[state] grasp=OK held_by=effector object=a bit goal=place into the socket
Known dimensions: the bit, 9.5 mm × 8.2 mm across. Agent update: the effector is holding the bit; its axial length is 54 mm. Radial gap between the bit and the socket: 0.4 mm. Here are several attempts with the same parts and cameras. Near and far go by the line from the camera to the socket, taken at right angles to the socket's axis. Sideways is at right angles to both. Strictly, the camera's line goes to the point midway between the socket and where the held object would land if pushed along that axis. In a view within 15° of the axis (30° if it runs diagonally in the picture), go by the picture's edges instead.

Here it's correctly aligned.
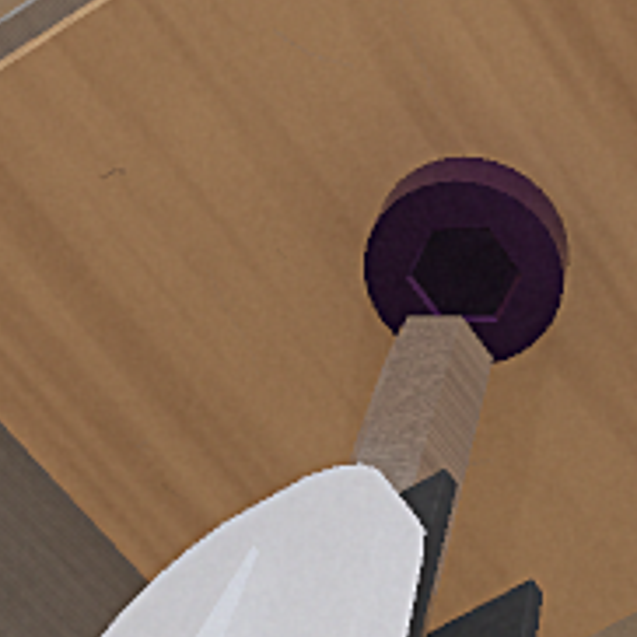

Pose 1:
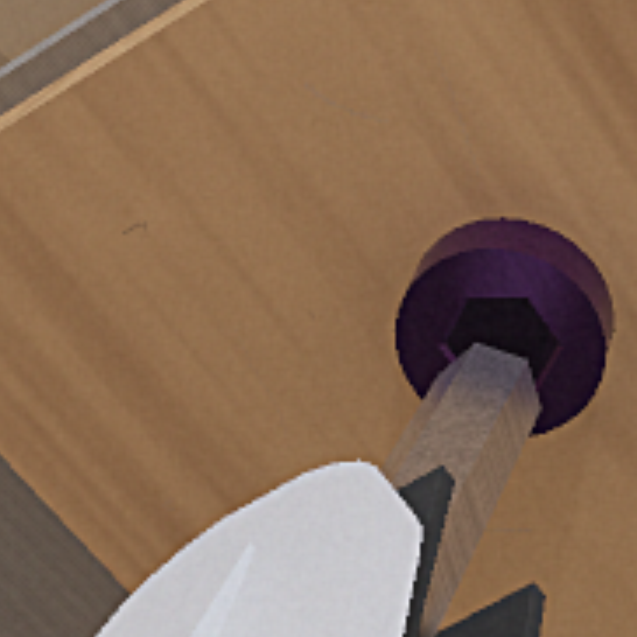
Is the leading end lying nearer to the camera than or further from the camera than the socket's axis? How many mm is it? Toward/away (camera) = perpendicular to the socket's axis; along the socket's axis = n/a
1.6 mm further

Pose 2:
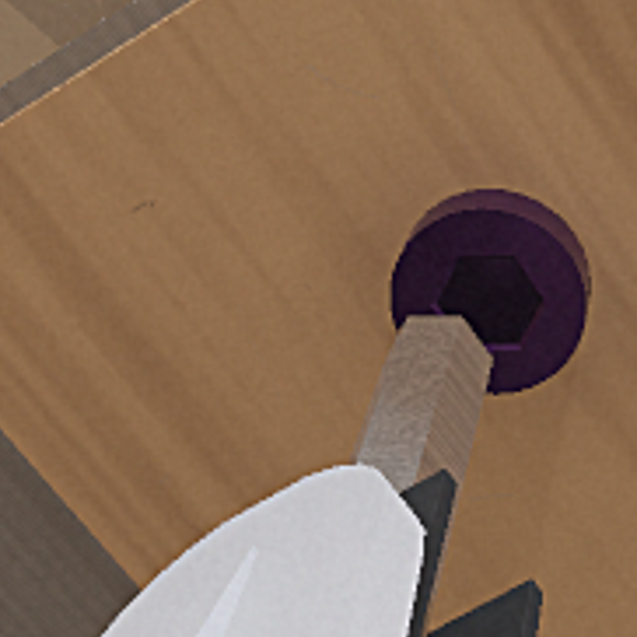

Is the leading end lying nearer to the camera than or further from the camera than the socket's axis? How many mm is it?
1.0 mm nearer

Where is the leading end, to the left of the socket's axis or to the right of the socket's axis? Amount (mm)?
2.7 mm left

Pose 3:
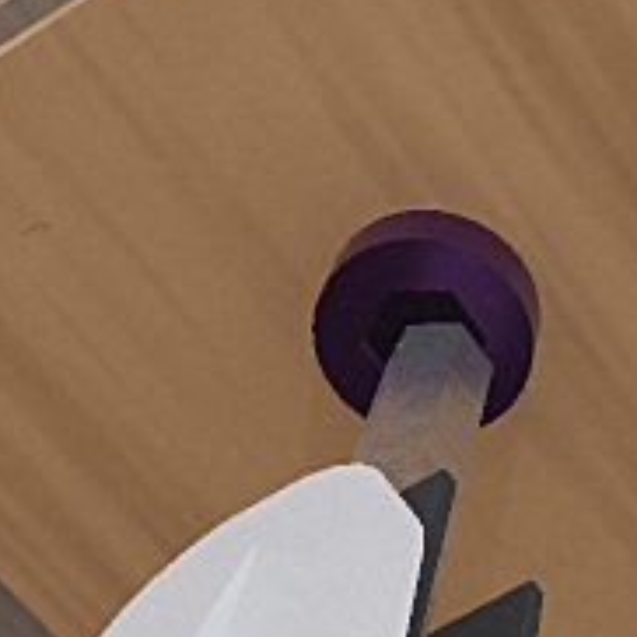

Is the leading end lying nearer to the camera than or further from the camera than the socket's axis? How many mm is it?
1.5 mm further

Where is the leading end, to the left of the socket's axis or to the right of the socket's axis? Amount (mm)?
2.0 mm right

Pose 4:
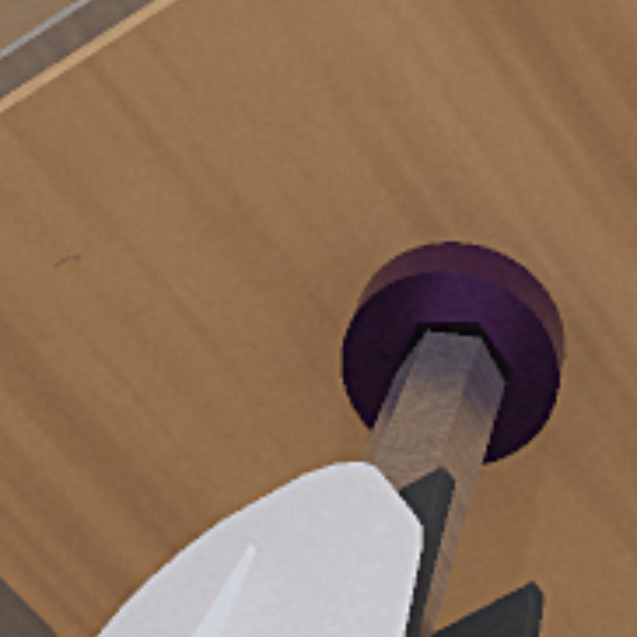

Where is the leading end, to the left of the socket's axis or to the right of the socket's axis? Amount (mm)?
0.2 mm right

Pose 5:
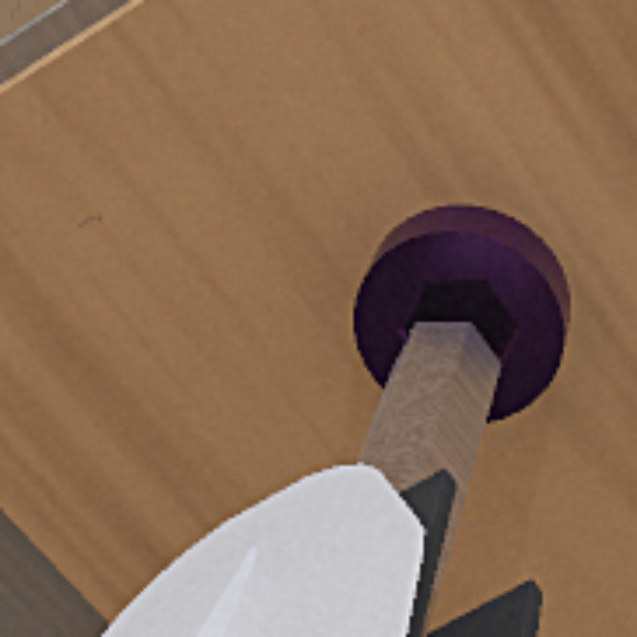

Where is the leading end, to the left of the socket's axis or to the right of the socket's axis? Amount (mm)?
0.0 mm

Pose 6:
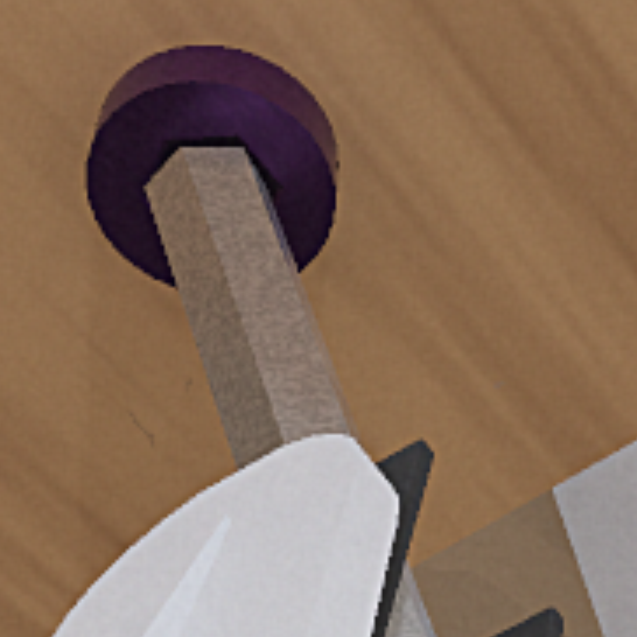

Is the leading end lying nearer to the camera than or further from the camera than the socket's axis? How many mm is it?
1.6 mm nearer

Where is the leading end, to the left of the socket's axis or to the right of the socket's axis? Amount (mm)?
0.8 mm left

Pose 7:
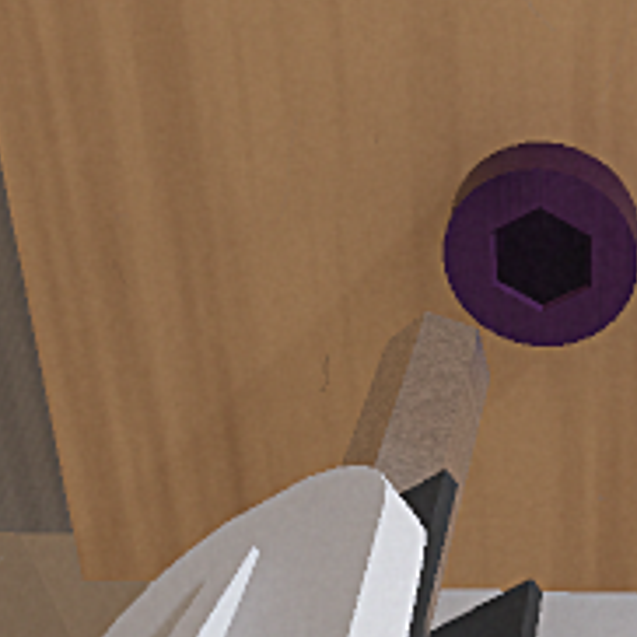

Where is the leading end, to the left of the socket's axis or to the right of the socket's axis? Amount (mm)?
7.3 mm left
